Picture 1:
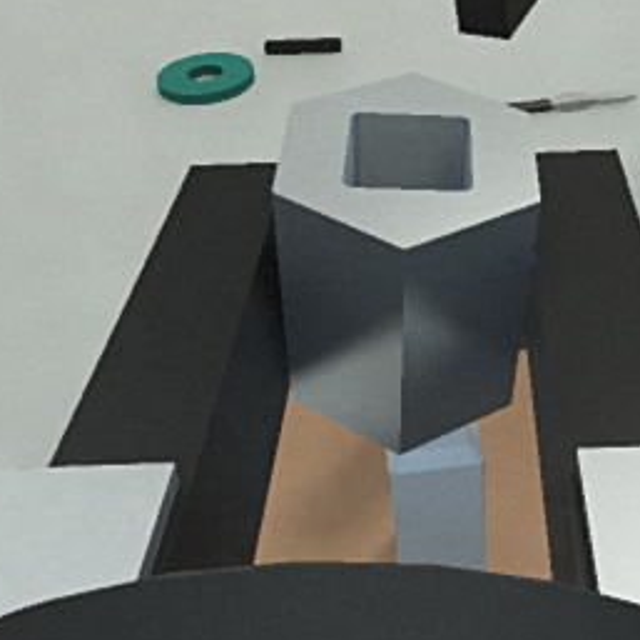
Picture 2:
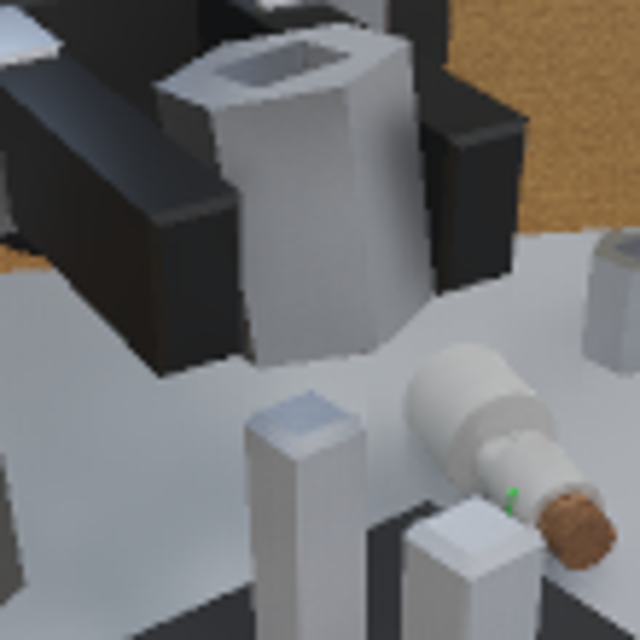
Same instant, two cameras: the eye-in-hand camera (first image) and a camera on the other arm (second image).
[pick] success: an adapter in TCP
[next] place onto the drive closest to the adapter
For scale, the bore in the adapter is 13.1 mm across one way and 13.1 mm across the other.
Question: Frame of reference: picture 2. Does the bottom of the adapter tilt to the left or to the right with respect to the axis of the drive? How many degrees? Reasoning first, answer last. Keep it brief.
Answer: Bottom at [318, 317]
30 mm back along its center line: [282, 82]
If it were straight, that would be at [314, 83]
The difference has a component of 31.4 px to the left
At about 8.44 px/mm, that's 31.4 / 8.44 = 3.7 mm
Its top leans asin(3.7 / 30) = 7° that way, so its bottom points to the right
Answer: Right, 7°

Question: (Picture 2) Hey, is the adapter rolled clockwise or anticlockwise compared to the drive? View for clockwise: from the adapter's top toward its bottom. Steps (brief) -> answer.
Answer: Across its bottom, its midline runs from [230, 352] to [403, 284]
Matched to the drive, that would run from [236, 355] to [396, 281]
So it's rolled about 7° clockwise
Answer: Clockwise

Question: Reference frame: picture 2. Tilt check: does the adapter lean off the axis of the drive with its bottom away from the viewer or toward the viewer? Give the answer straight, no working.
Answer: Toward

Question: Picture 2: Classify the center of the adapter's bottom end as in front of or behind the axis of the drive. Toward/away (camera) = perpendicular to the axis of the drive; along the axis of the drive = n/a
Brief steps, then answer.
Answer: Picture 2: bottom at [318, 317], drive at [305, 413]
Picture 1: bottom at [404, 355], drive at [431, 423]
Let g be the gap along the axis, d the offset away from picture 2's camera, and s the offset to the right in picture 2
s ≈ 2.1 mm
In picture 2 it looks 12.3 mm out along the axis: 0.87 g + 0.5 d = 12.3
In picture 1 it looks 8.6 mm out along the axis: 0.69 g - 0.61 d + 0.39 s = 8.6
Solving: g = 13.0 mm, d = 2.0 mm
Answer: Behind
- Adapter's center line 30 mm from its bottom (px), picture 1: [408, 166]
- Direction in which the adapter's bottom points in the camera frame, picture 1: [-0.06, 0.76, 0.65]
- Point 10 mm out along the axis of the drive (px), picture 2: [303, 346]
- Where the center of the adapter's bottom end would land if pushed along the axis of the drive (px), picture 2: [320, 405]
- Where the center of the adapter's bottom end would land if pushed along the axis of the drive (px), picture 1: [410, 427]

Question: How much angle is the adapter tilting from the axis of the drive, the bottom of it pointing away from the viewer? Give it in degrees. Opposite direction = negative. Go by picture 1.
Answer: +6
